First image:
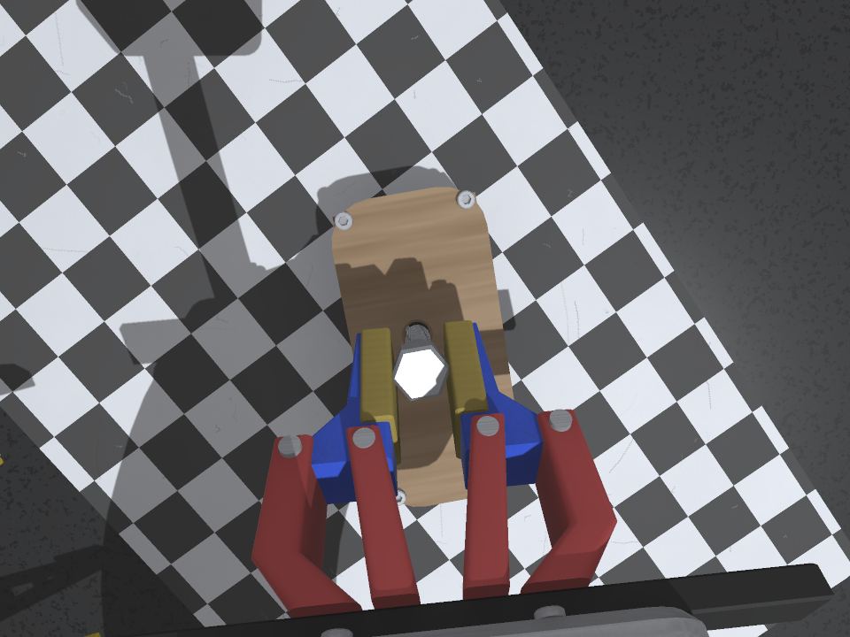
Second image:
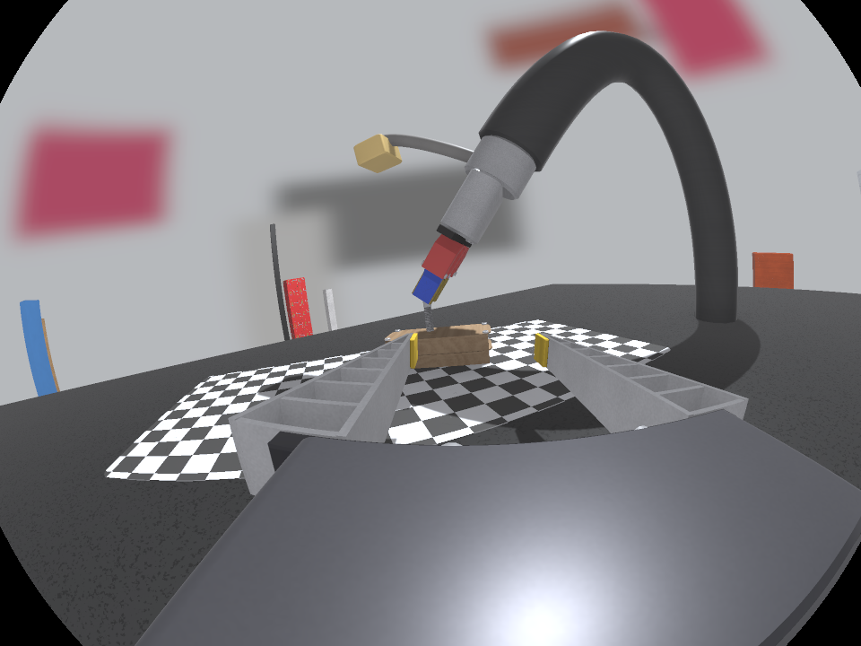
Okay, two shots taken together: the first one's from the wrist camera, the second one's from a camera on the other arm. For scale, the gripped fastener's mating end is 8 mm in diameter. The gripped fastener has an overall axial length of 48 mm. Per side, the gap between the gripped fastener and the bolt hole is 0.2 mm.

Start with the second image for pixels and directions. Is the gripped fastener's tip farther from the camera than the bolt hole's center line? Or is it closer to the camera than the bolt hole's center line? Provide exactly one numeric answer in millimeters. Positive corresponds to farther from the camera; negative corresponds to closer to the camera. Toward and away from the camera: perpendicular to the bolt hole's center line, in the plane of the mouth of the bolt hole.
0.0
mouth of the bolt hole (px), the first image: [417, 334]
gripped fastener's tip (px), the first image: [417, 336]
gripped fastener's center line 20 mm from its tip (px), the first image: [418, 349]
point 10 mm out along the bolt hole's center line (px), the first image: [417, 340]
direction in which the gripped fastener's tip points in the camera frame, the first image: [-0.04, -0.16, 0.99]
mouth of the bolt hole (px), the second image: [430, 333]
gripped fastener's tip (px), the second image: [430, 330]
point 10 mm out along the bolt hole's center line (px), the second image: [429, 323]
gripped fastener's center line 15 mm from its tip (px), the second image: [428, 315]
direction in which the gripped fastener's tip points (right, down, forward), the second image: [0.11, 0.98, 0.15]
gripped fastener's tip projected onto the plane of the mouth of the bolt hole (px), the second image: [430, 333]
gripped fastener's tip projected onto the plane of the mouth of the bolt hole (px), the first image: [417, 335]
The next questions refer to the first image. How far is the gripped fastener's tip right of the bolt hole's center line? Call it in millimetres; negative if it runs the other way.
0.0
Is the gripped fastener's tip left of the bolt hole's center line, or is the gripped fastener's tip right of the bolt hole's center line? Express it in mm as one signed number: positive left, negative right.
0.0
